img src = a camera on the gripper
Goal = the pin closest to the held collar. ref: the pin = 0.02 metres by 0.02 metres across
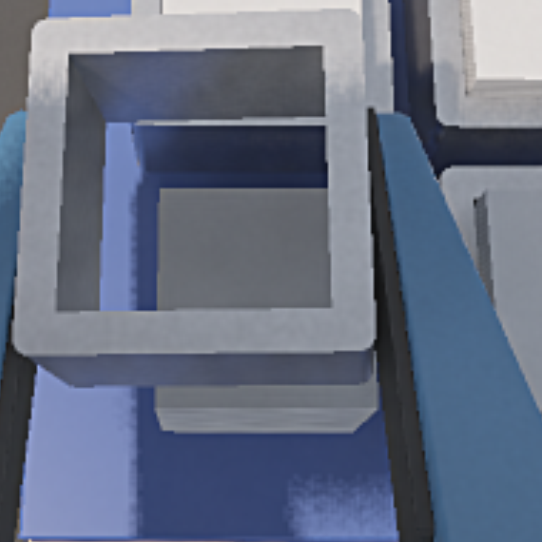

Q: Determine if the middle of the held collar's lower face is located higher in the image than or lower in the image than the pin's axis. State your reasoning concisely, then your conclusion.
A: Lower end at (216, 230), pin at (265, 294)
Gap along the axis ≈ 6.5 mm
Pushed straight on, it lands at (215, 246)
Its miss has a component of 48.5 px toward the top of the picture
Scale that way ≈ 10.79 px/mm
Offset = 48.5 / 10.79 = 4.5 mm
Final answer: Higher
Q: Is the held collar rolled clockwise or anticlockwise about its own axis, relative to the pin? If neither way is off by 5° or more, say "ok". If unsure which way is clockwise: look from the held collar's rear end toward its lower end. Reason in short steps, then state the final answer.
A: Across its lower end, its midline runs from (68, 233) to (367, 227)
Matched to the pin, that would run from (68, 233) to (367, 227)
So it's rolled about 0°
Final answer: ok
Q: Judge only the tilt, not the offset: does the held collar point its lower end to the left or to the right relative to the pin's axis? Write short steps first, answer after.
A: Lower end at (216, 230)
10 mm back along its center line: (204, 201)
If it were straight, that would be at (217, 202)
The difference has a component of 12.5 px to the left
At about 12.09 px/mm, that's 12.5 / 12.09 = 1.0 mm
Its rear end leans asin(1.0 / 10) = 6° that way, so its lower end points to the right
Final answer: Right
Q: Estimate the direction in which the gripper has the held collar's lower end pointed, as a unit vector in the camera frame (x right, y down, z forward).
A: [0.10, 0.41, 0.91]
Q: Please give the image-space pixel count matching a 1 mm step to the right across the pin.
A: 10.8
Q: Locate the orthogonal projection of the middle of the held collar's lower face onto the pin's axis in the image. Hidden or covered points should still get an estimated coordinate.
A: (268, 281)
